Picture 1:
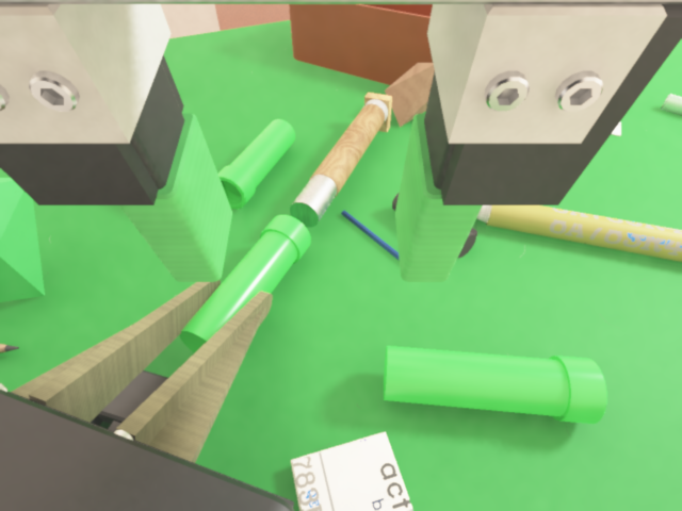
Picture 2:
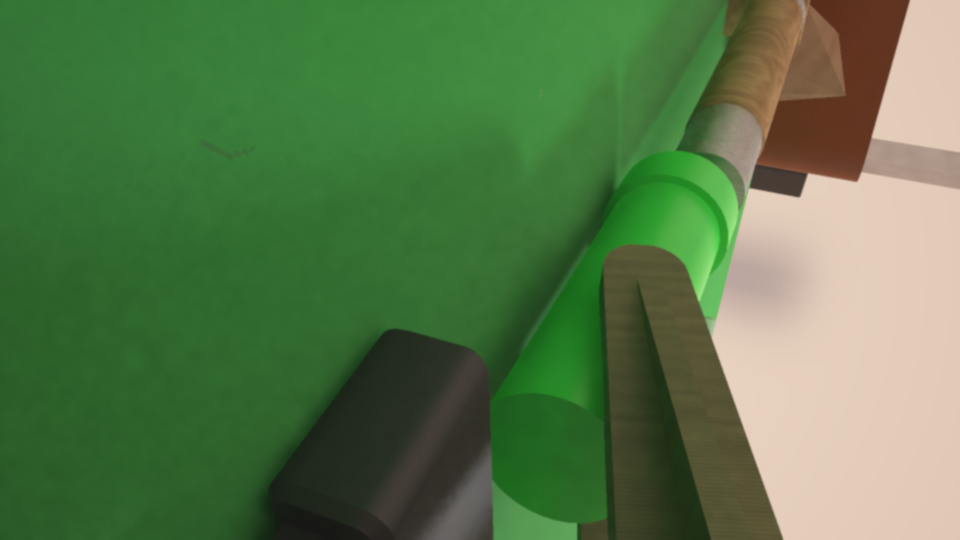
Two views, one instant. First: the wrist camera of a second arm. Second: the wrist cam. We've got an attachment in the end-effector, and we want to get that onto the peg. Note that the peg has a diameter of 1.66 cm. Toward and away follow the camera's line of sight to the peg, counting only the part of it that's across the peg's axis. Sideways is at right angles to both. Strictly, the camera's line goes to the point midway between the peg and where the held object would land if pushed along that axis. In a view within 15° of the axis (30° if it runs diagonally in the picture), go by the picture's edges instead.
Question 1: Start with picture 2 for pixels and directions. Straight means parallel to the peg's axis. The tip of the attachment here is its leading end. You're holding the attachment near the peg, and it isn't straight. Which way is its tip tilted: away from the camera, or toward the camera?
away

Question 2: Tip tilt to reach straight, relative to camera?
3° toward the camera.

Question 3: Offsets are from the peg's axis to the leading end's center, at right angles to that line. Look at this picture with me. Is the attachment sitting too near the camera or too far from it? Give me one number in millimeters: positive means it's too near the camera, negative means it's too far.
+1.3 mm

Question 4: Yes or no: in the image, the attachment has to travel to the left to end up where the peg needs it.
No

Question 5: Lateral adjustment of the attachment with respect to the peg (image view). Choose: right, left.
Right
